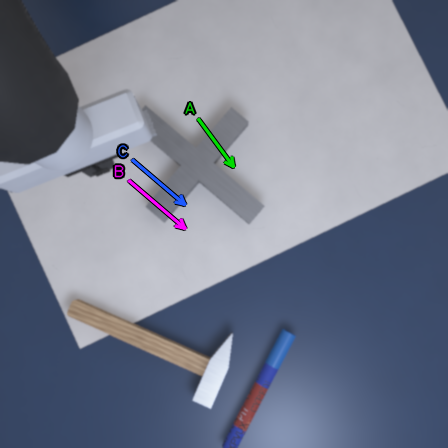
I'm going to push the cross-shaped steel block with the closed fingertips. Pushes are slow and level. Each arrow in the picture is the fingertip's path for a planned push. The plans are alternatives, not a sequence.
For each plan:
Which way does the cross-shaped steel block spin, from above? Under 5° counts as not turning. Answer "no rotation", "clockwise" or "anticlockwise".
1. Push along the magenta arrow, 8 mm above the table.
anticlockwise
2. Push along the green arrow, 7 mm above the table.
clockwise
